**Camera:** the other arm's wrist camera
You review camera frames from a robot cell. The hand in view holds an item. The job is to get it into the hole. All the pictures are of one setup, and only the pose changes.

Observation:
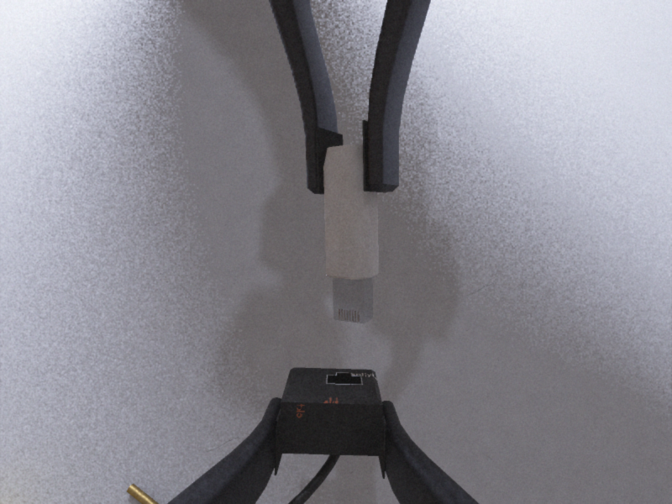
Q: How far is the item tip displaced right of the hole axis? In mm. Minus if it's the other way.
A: 2.5

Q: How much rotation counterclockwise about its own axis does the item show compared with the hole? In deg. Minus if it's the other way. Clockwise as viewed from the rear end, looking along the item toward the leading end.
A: -29

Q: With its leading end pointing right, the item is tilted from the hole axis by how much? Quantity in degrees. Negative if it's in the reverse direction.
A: 3

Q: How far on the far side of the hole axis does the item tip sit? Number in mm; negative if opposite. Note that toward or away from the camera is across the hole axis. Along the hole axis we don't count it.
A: -3.0

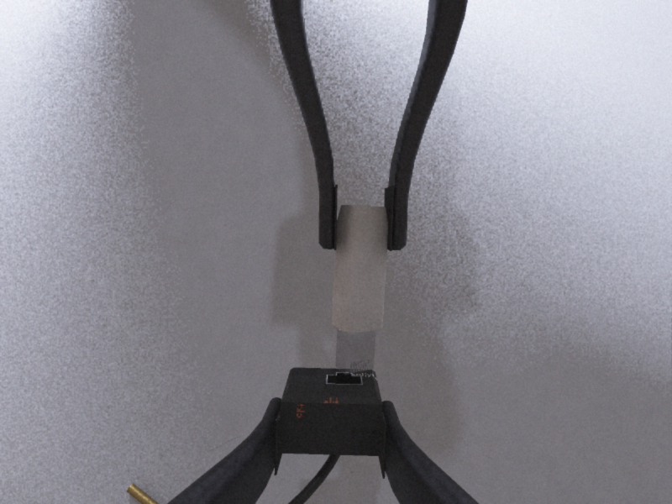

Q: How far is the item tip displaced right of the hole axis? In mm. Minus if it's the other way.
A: 3.5

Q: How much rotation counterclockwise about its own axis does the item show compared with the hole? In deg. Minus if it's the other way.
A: 30

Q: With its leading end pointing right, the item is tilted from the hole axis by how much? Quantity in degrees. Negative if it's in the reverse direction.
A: -1

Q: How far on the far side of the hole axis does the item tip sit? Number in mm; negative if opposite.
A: -0.4

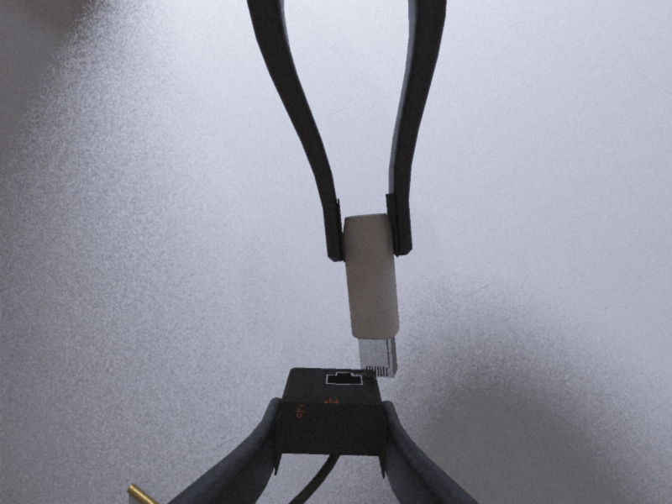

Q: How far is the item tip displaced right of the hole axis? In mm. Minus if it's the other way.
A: 12.4

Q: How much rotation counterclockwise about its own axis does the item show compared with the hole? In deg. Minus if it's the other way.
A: -20

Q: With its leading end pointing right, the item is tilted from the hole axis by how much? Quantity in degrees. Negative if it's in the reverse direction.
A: 7

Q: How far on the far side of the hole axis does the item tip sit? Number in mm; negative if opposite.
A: 3.7

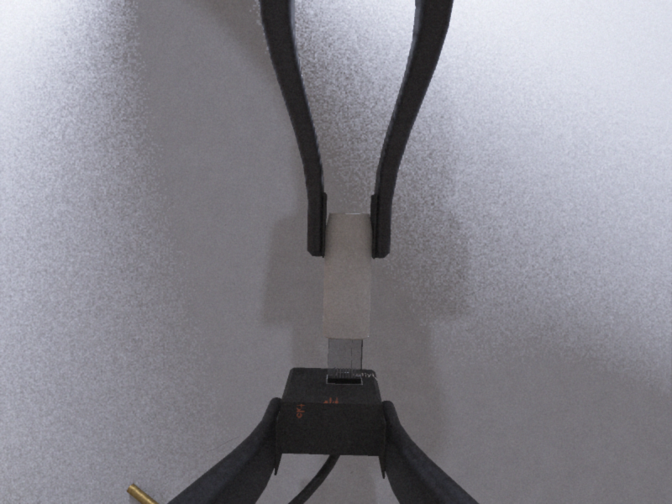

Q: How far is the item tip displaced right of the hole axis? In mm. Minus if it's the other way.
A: 0.0

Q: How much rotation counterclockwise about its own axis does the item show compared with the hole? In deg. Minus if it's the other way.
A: 0

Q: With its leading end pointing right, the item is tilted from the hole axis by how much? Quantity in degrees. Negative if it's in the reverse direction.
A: 0

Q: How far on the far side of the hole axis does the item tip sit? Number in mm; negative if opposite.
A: 0.0

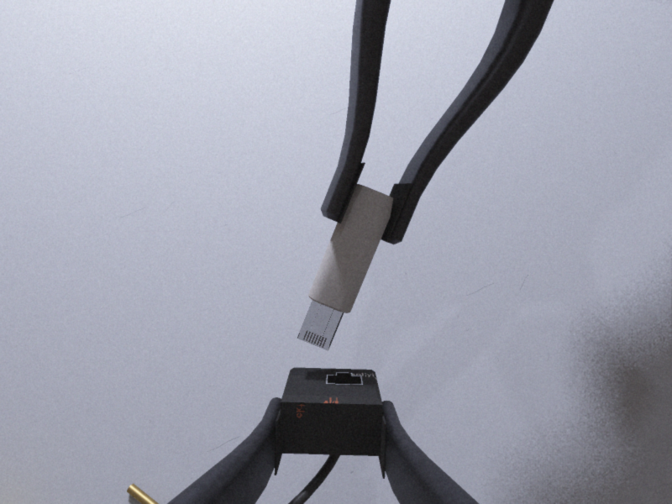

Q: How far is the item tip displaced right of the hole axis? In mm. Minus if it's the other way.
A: -11.2

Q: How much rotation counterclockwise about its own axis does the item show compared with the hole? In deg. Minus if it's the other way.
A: -2

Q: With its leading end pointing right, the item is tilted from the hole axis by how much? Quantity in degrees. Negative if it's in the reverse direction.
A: -21

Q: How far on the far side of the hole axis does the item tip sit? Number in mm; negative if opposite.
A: 1.9

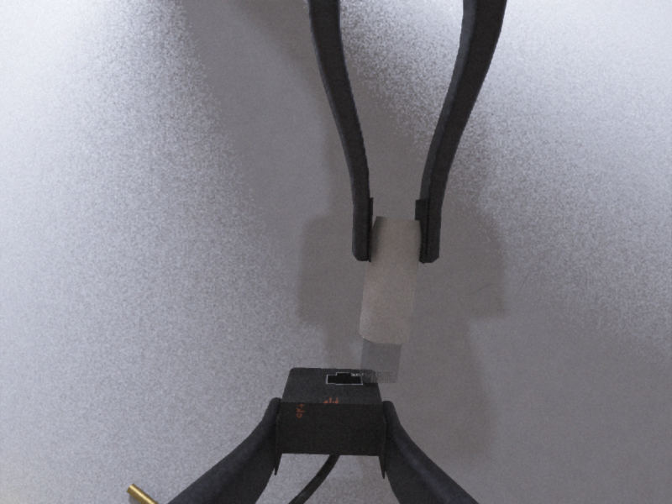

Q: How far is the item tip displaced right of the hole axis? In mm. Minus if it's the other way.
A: 11.6

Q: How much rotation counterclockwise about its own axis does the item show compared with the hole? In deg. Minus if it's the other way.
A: 15

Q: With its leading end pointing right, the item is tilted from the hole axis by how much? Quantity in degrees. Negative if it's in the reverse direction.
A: -5

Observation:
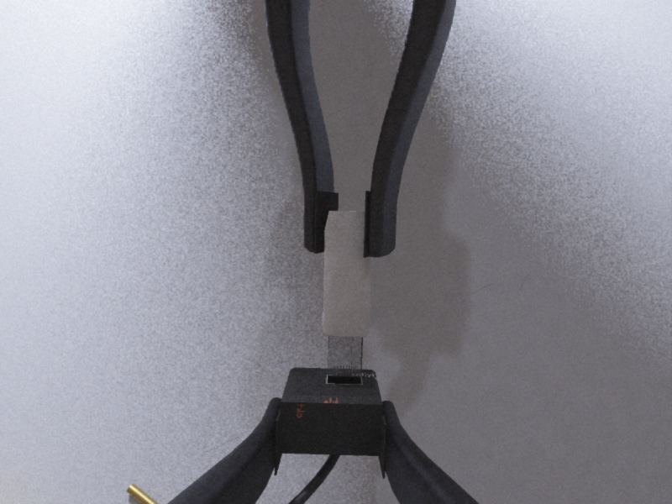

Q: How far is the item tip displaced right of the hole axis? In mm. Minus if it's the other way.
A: 0.0

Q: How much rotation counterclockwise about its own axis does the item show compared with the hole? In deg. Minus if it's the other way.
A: 0

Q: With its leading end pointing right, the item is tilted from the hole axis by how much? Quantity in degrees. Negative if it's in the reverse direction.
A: 0

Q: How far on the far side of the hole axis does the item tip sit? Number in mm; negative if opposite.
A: 0.1

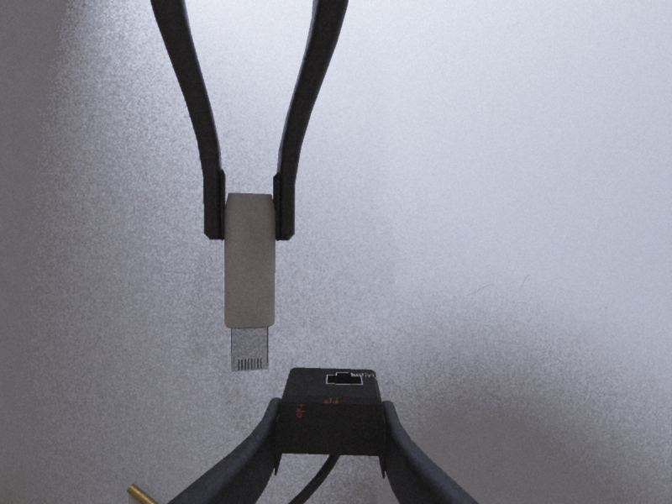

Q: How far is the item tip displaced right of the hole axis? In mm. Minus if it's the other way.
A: -32.0

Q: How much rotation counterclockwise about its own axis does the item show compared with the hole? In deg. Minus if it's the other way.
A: 14

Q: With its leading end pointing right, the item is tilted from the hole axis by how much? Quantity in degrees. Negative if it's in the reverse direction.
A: 0

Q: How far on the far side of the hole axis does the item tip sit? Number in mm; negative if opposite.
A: -5.0
